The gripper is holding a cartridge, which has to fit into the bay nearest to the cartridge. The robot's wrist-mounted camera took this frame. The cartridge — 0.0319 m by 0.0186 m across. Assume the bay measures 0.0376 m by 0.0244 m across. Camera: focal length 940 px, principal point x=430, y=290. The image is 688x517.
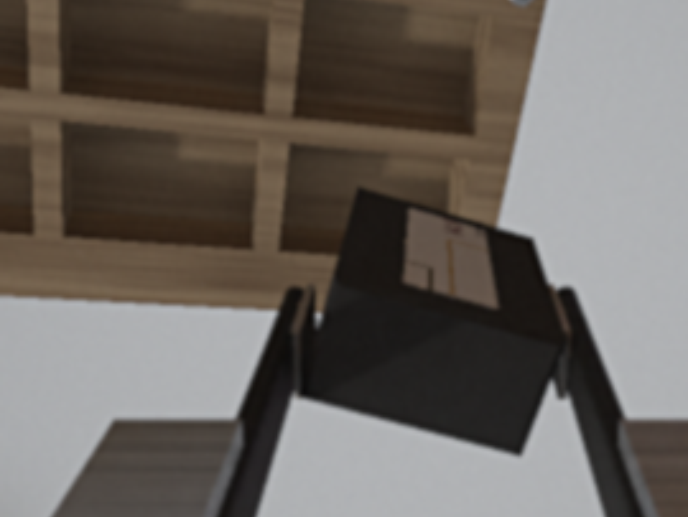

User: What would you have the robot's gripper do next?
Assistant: Swing the cartridge's rear end 7.5° right and 11.0° farther from the camera, pivoting on its leading end. Roll it 8.0° counterclockwise, as seen from its rear end. Move the cartridge 6.8 mm left and 2.3 mm farther from the camera. Then push it straight in.
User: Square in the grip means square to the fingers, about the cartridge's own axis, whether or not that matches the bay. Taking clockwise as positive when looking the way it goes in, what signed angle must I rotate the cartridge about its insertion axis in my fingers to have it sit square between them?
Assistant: -16.9°
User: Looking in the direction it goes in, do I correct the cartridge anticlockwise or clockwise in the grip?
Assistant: anticlockwise
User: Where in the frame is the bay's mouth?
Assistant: x=373, y=206
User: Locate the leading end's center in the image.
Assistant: x=430, y=259
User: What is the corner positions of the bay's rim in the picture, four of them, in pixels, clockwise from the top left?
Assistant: x=289, y=142, x=470, y=159, x=450, y=263, x=278, y=252
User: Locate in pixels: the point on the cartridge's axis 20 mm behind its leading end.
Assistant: x=430, y=301
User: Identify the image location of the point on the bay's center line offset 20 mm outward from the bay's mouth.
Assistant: x=387, y=248
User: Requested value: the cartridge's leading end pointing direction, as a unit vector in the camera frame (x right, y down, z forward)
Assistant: [0.00, -0.36, 0.93]
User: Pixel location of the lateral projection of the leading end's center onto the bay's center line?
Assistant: x=398, y=283
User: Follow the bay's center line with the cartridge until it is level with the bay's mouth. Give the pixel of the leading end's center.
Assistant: x=401, y=185
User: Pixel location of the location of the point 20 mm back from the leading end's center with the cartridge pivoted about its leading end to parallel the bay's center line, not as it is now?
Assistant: x=453, y=316
